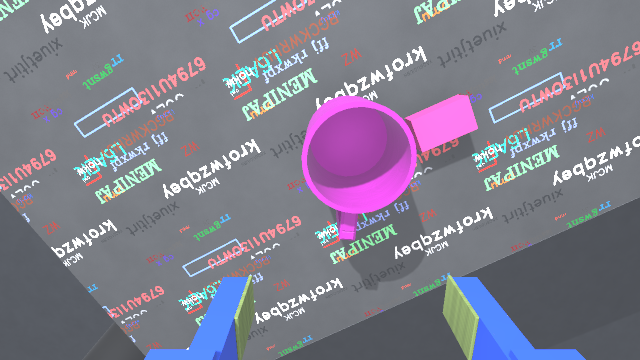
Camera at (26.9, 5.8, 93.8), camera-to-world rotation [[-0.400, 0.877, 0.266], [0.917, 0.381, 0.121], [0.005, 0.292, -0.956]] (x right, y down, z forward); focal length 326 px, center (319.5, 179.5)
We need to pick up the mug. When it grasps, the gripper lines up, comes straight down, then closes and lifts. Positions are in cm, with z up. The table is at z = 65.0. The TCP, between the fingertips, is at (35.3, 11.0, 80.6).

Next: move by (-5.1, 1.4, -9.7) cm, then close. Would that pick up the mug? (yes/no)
no

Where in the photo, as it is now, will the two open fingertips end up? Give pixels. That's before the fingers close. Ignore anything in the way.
(321, 161) and (447, 161)

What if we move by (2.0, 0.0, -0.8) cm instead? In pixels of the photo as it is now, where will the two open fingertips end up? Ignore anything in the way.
(243, 315) and (419, 315)

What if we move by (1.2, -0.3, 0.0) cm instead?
(239, 312) and (426, 312)

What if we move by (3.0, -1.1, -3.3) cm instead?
(229, 292) and (382, 292)

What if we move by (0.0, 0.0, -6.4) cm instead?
(272, 233) and (409, 233)

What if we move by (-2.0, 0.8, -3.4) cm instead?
(290, 232) and (452, 232)

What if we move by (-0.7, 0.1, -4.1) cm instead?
(273, 241) and (427, 241)

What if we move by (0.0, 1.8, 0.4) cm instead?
(288, 313) and (481, 313)
